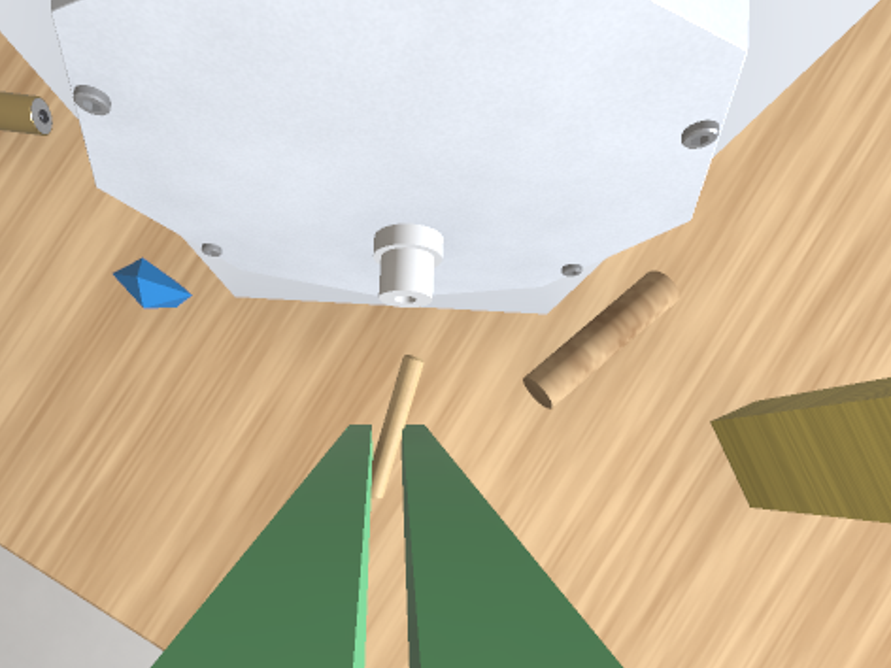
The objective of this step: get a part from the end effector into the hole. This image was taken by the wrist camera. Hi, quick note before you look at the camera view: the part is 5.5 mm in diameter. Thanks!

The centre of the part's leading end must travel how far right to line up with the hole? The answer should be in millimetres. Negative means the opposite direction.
-3
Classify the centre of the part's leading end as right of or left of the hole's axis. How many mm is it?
Right, 3 mm
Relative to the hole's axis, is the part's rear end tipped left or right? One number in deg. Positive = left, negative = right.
14
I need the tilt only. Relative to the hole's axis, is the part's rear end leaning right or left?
Left
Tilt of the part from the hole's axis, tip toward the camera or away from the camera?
Toward
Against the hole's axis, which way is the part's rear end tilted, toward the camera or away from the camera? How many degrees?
Away, 12°
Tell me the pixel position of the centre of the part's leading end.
(414, 356)
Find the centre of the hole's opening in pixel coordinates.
(405, 299)
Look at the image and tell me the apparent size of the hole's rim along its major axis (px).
22 px
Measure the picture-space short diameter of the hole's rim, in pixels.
7 px
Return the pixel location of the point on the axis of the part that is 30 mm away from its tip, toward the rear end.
(381, 468)
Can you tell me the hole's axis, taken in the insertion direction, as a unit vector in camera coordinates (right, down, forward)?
[0.06, -1.00, 0.03]
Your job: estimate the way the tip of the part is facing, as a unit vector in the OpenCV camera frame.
[0.28, -0.94, -0.18]
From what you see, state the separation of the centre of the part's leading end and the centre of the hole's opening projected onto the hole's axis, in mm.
15 mm
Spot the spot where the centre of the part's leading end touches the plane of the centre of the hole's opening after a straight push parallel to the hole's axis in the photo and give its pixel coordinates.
(417, 297)
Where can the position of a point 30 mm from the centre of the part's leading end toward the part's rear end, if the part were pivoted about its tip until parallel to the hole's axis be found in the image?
(408, 475)
